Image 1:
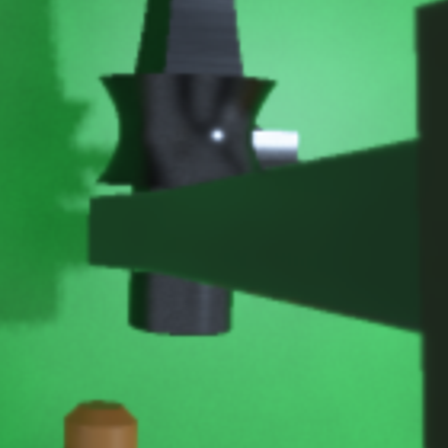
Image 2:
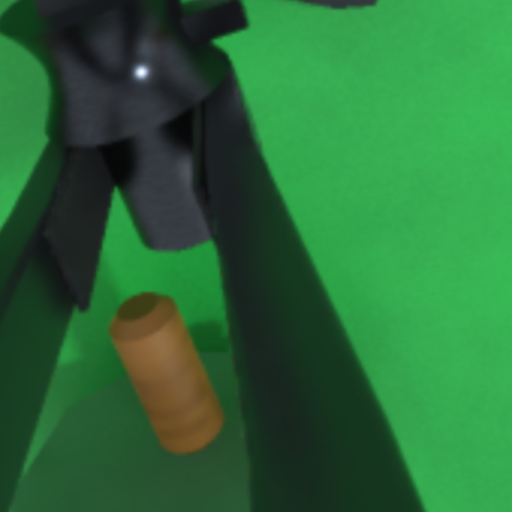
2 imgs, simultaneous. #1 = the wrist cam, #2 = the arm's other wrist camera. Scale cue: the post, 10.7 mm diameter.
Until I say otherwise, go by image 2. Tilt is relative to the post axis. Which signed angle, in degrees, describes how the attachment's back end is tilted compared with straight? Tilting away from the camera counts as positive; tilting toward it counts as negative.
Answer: -2°
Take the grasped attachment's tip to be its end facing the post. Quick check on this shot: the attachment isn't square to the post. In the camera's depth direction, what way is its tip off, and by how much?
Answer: Away from the camera, 2°
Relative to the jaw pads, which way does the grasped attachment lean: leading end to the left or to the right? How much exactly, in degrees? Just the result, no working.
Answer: 0 degrees
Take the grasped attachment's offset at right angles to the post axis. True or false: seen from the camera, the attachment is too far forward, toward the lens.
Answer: True
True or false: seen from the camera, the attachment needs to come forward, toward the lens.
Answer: False
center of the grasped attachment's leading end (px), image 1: [179, 327]
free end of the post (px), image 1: [101, 405]
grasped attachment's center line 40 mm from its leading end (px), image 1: [188, 60]
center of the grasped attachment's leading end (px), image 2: [190, 218]
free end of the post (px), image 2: [137, 306]
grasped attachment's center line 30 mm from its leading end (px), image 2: [111, 34]
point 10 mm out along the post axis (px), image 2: [112, 250]
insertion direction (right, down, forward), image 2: [0.35, 0.89, 0.29]
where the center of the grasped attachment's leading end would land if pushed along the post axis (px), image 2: [216, 281]
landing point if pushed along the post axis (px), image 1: [177, 401]
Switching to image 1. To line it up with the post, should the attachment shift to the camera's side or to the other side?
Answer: the camera's side
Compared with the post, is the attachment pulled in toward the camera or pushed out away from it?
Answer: Pushed out
